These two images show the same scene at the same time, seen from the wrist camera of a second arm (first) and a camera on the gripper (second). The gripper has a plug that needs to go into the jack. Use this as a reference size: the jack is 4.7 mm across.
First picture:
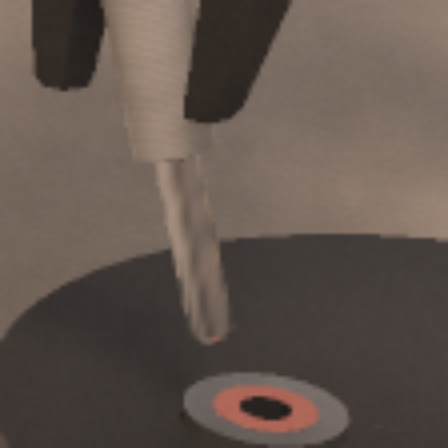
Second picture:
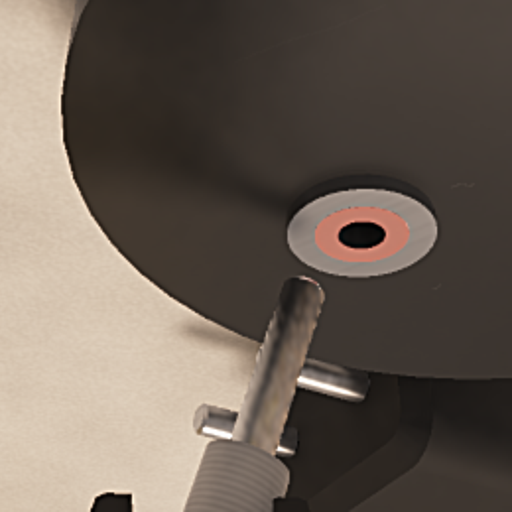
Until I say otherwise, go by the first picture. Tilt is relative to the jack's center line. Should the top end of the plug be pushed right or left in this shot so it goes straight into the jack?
Right.
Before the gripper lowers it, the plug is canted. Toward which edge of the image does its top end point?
Left
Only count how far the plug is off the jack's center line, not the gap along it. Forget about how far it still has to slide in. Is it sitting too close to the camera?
No
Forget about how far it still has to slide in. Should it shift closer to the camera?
Yes
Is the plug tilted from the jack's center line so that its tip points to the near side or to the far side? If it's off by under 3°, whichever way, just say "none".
Near side
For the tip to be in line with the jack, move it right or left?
Right
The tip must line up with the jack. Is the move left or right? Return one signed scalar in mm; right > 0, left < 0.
+5
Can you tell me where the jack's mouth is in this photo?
(265, 408)
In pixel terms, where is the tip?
(212, 337)
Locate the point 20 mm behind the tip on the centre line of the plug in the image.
(170, 127)
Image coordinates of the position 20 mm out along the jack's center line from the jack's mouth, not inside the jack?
(293, 205)
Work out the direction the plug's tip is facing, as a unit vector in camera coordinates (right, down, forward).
[0.25, 0.94, 0.25]
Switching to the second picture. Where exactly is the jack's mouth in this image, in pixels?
(361, 235)
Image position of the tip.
(305, 285)
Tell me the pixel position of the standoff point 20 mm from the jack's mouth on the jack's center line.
(378, 430)
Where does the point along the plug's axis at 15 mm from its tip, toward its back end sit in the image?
(258, 430)
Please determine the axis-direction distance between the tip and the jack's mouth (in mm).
6
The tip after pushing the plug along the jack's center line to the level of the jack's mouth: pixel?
(303, 235)
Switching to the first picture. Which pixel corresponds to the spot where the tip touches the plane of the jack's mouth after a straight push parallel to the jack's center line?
(205, 392)
